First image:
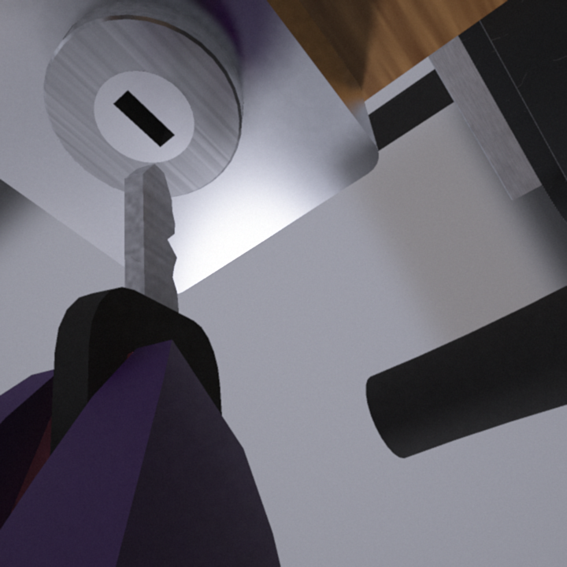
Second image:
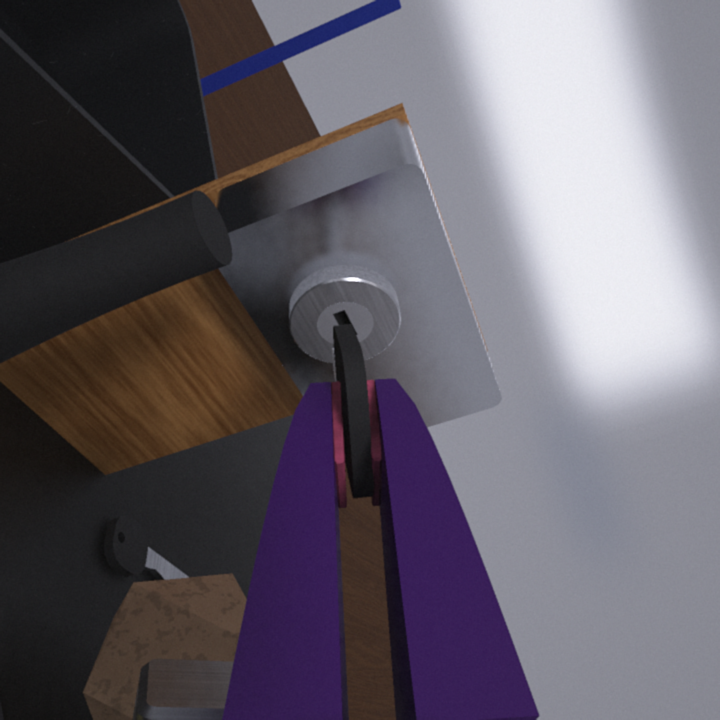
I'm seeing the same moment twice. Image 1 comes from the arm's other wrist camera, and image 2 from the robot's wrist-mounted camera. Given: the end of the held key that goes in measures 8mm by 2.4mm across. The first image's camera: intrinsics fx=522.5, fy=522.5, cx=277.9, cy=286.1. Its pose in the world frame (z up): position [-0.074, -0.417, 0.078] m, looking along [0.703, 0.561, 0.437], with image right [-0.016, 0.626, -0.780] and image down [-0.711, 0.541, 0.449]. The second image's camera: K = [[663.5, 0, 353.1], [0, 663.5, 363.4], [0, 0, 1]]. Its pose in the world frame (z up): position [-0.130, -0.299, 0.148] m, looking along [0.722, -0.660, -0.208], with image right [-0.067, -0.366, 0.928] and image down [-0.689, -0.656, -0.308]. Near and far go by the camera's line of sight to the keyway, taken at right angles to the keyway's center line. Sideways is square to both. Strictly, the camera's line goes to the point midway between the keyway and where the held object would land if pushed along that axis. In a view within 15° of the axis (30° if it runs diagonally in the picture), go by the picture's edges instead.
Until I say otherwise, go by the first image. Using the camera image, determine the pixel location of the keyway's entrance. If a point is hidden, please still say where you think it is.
(144,119)
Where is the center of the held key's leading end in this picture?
(150,170)
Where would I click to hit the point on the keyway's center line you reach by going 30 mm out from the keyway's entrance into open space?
(96,262)
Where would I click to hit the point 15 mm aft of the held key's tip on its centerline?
(153,282)
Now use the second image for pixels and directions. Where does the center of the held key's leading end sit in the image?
(337,356)
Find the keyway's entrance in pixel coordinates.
(345,324)
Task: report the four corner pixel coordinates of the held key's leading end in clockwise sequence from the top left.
(331,352), (342,351), (343,360), (332,361)
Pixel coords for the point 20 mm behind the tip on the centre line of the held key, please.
(345,385)
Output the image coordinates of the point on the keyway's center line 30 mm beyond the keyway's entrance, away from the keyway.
(353,414)
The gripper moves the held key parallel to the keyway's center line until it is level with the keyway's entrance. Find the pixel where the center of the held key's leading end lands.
(334,321)
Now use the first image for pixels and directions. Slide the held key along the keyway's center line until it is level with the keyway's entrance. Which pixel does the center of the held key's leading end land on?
(164,121)
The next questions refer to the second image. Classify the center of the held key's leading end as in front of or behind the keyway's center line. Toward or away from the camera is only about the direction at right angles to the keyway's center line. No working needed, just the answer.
in front
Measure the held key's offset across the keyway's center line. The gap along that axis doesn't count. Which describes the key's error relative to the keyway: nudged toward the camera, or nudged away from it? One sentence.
It's nudged toward the camera.
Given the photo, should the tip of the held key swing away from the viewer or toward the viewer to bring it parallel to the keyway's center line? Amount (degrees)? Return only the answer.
25° toward
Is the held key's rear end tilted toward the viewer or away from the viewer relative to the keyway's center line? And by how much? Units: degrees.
25° toward
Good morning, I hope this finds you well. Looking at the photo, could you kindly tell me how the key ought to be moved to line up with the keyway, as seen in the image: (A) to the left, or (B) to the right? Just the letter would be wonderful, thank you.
B
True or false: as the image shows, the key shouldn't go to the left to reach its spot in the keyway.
True
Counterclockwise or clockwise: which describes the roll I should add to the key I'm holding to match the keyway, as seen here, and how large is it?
Counterclockwise, 20°.
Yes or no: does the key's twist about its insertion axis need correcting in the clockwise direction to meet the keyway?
No
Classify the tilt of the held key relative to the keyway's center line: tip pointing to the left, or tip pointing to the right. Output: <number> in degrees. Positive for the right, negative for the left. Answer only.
-4
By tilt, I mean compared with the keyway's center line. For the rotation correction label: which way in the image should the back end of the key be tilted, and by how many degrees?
Left, 4°
